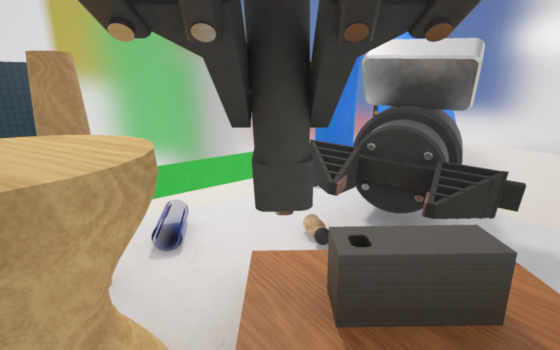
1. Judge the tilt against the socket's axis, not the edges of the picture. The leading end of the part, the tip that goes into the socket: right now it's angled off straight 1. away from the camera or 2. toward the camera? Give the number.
1
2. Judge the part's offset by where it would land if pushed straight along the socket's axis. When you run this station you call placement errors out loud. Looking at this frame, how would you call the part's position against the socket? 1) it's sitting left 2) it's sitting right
1
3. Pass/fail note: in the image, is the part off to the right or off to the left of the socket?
Off to the left
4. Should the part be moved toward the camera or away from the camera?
away from the camera
